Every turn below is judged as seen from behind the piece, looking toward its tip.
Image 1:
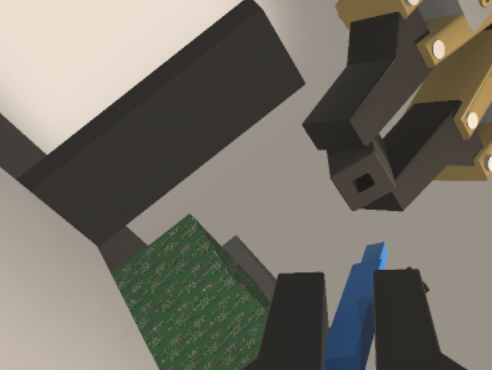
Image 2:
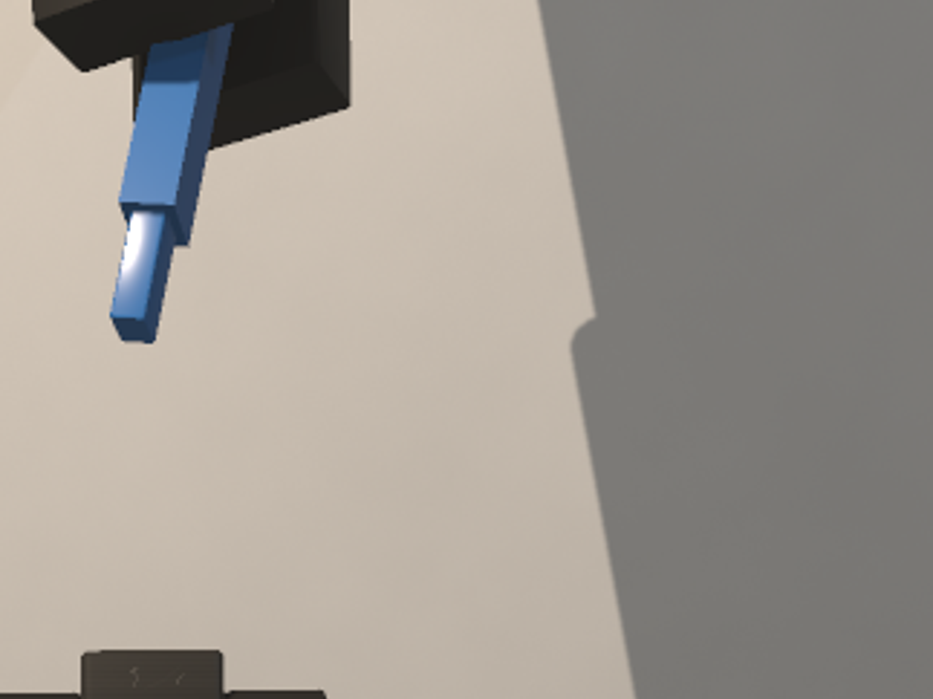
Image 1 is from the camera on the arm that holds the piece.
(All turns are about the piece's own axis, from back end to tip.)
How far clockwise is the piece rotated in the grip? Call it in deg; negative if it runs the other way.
-15
